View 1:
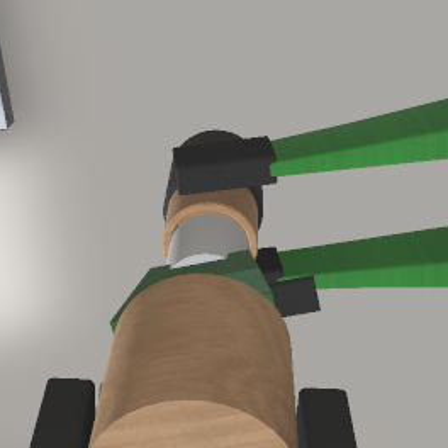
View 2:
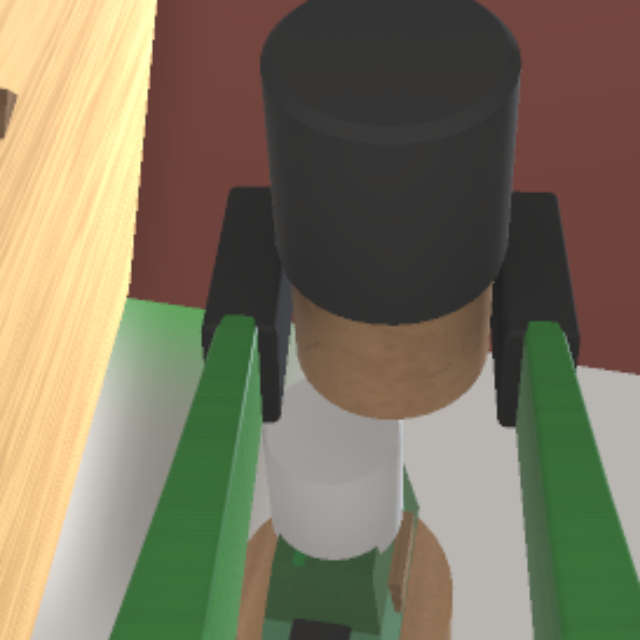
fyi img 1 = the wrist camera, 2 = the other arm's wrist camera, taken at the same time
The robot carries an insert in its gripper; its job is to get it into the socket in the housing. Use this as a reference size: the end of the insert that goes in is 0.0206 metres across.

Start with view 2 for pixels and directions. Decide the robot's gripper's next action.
Move the insert 8.8 mm to the right and 1.0 mm further from the camera. Then push it straight in.
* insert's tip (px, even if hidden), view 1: x=209, y=248
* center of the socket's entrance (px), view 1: x=210, y=246
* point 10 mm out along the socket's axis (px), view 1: x=208, y=264
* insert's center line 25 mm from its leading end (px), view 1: x=205, y=299
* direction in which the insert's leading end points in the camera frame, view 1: [0.05, -0.51, 0.86]
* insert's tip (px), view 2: x=332, y=426
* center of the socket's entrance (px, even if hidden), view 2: x=392, y=340
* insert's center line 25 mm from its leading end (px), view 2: x=337, y=521
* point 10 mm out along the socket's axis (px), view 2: x=392, y=385
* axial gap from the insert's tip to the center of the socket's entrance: 17.7 mm
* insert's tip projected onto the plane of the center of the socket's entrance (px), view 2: x=328, y=348
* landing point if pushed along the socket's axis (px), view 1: x=212, y=217
